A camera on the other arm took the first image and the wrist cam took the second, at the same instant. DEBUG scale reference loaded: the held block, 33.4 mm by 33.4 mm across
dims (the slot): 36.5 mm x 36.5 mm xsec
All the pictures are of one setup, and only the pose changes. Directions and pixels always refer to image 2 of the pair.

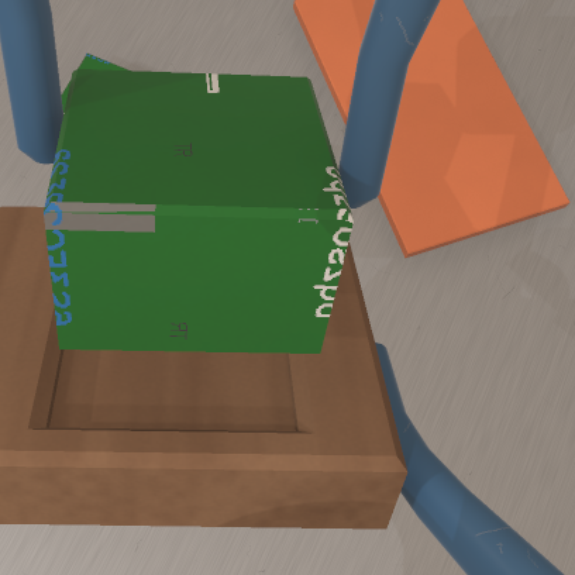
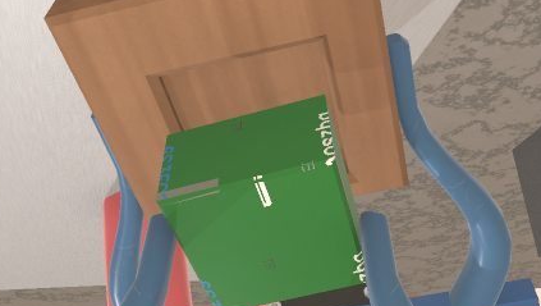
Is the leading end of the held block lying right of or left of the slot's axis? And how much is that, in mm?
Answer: 2.5 mm right

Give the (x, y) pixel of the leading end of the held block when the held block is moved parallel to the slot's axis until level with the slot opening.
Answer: (269, 138)

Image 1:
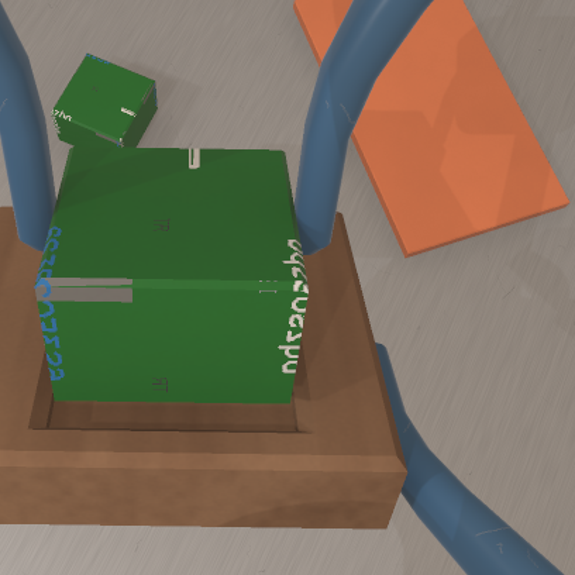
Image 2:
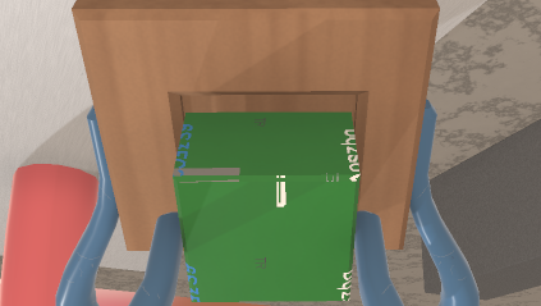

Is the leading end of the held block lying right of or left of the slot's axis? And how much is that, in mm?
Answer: 0.0 mm

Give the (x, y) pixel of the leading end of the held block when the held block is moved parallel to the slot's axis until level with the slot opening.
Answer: (270, 171)

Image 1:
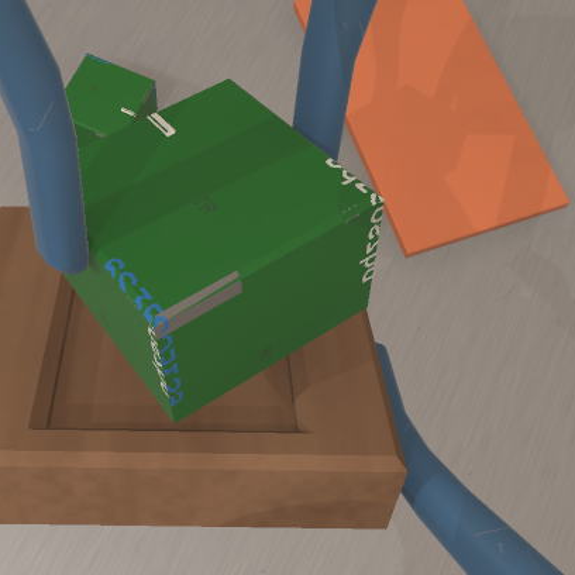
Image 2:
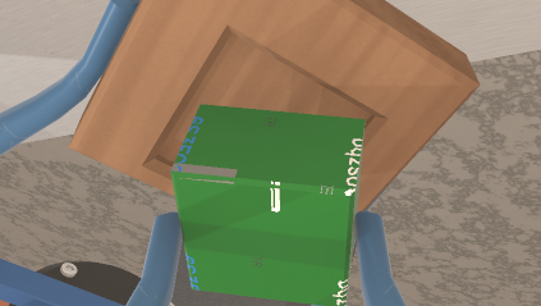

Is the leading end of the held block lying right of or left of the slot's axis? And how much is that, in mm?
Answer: 4.8 mm right

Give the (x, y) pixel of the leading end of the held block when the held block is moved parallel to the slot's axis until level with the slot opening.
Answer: (283, 152)

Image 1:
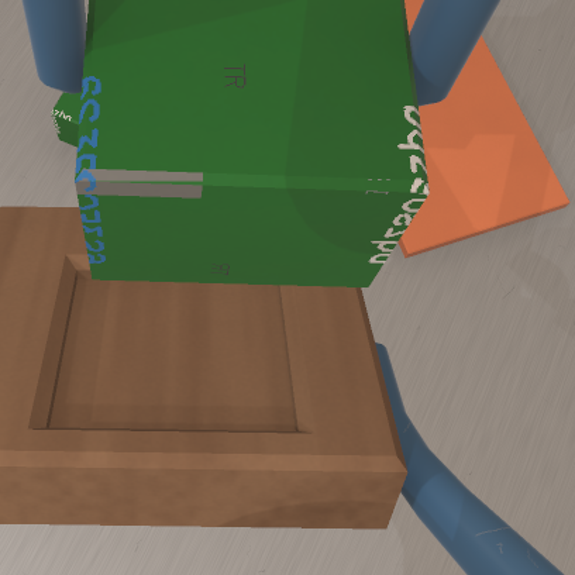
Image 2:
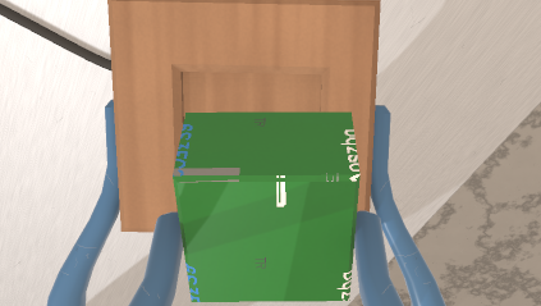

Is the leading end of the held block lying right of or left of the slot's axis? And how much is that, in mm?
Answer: 7.1 mm right

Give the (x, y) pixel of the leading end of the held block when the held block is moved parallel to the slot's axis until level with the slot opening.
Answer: (277, 150)
